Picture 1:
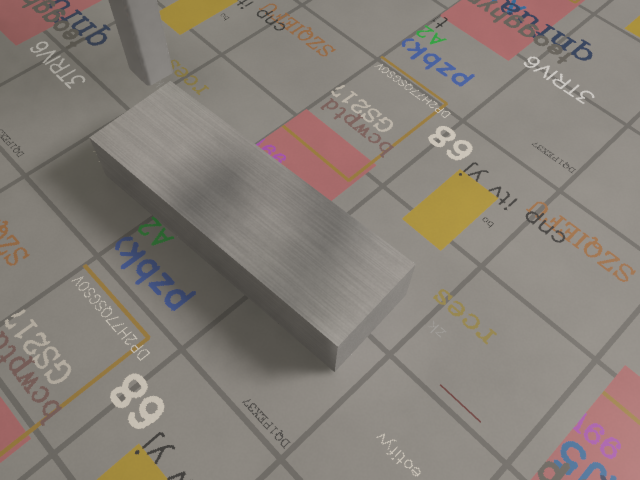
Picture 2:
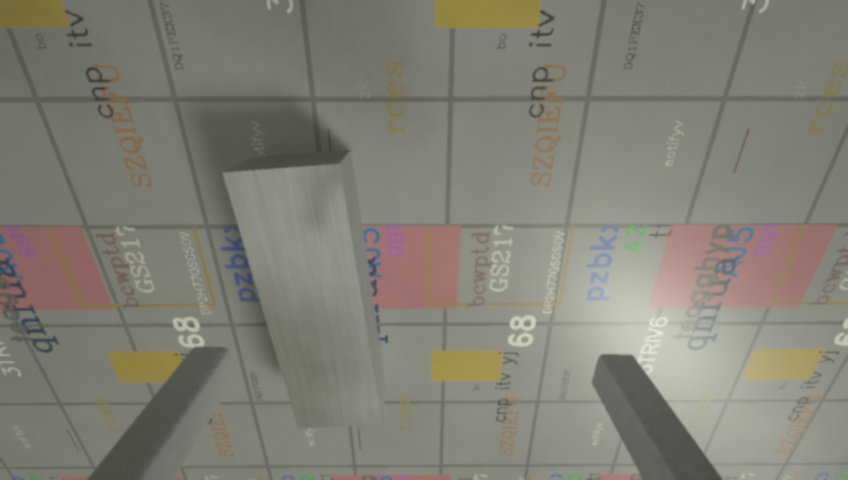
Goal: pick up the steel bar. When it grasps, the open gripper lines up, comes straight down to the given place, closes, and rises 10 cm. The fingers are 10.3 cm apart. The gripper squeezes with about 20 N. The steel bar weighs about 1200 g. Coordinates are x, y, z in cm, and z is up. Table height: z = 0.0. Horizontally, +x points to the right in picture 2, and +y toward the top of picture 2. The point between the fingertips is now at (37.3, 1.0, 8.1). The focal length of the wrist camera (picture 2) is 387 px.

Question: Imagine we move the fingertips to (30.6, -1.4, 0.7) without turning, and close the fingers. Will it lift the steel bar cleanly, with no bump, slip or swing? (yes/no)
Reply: yes

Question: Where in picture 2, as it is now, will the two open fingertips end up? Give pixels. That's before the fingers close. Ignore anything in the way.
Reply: (171, 293) and (385, 297)
